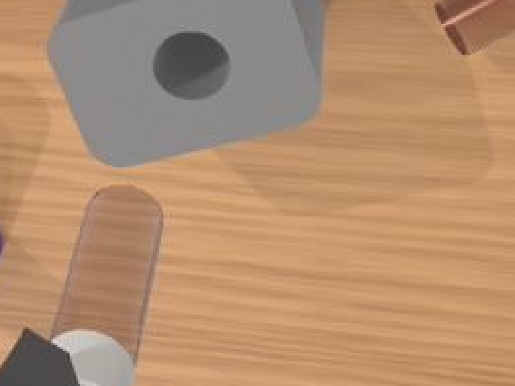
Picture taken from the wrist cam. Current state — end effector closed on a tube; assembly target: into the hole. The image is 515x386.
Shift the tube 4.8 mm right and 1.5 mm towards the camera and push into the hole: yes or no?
Yes. It's already straight, so go ahead.
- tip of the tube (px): (125, 214)
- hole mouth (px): (191, 66)
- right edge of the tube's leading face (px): (159, 222)
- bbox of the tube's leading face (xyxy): [90, 185, 160, 243]
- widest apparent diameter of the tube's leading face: 70 px
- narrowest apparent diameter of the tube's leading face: 57 px
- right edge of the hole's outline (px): (229, 74)
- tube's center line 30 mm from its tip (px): (94, 341)
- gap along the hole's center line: 45.9 mm
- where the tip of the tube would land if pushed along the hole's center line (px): (162, 68)
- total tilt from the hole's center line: 2°
